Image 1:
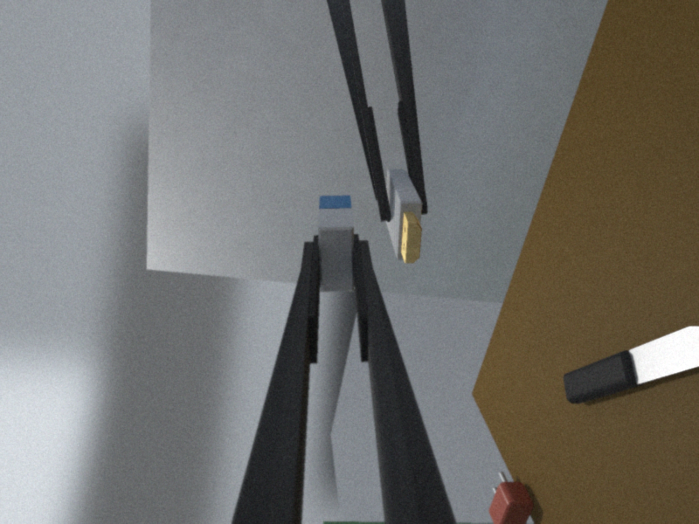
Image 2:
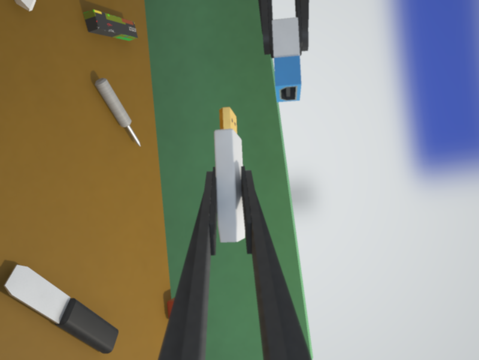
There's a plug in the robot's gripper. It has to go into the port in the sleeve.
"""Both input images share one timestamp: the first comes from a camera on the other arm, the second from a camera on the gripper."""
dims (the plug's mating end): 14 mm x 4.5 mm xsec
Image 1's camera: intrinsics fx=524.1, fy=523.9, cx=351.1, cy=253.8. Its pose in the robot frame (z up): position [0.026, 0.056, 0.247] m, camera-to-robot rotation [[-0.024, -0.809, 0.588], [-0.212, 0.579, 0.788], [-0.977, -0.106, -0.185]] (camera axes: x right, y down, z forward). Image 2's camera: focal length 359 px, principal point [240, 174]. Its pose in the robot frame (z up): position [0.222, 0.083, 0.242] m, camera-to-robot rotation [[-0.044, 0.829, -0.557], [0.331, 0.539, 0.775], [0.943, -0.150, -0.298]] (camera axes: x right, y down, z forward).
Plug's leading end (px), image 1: [413, 243]
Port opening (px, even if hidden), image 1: [335, 225]
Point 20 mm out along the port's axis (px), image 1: [335, 201]
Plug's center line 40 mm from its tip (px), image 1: [397, 199]
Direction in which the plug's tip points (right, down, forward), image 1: [0.05, 0.43, -0.90]
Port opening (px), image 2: [288, 93]
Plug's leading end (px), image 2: [227, 112]
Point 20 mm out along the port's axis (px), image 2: [291, 148]
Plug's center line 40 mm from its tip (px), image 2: [232, 214]
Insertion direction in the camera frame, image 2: [-0.04, -0.99, 0.10]
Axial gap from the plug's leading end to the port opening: 2.8 mm
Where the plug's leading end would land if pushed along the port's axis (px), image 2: [227, 104]
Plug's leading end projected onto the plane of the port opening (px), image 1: [415, 247]

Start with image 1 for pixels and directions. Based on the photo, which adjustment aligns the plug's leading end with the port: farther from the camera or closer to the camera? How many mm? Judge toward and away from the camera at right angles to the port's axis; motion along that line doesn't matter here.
Closer, 12.1 mm

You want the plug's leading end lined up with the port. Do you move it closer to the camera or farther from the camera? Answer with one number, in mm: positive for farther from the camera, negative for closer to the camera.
-12.1

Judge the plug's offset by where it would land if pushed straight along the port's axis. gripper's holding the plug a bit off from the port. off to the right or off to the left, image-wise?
to the right

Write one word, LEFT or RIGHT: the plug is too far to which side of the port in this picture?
RIGHT

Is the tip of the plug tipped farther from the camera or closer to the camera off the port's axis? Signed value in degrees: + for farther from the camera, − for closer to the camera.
0
